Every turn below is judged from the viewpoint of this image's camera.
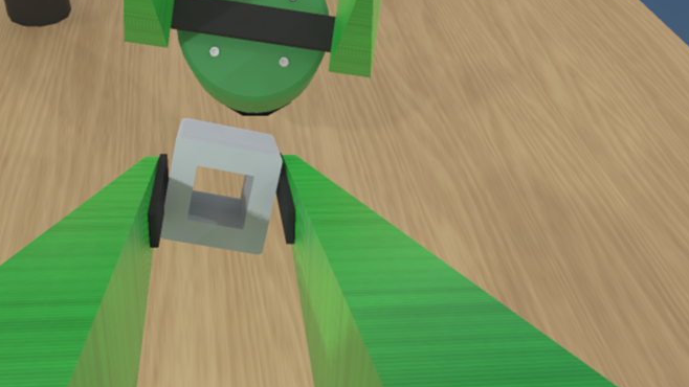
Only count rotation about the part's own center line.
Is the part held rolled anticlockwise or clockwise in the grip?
Clockwise
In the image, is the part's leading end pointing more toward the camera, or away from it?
Away
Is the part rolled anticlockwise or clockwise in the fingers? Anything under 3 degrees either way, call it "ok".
Clockwise
